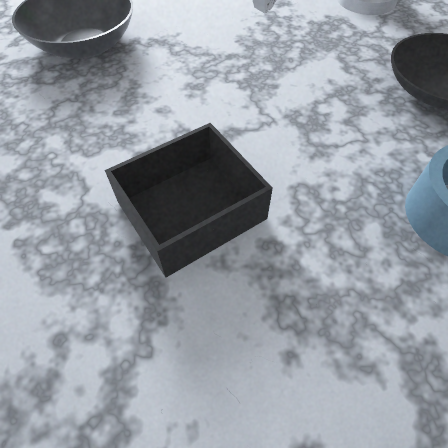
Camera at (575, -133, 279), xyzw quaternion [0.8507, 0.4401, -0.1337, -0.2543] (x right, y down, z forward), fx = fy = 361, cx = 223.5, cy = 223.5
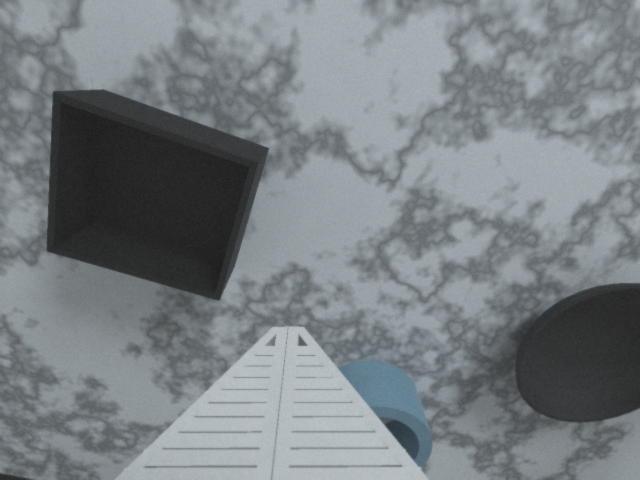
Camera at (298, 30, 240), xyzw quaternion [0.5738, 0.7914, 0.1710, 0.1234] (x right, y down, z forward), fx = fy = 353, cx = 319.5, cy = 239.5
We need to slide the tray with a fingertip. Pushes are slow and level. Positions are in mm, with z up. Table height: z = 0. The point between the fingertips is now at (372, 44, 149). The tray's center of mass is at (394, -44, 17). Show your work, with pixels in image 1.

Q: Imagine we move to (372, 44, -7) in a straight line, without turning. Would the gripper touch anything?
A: Path of the gripper's tip: (263, 7) to (250, 161)
Height above the table: 149 mm to -7 mm
After 147 mm, the body of the gripper hits the tray at (239, 159).
Answer: Yes
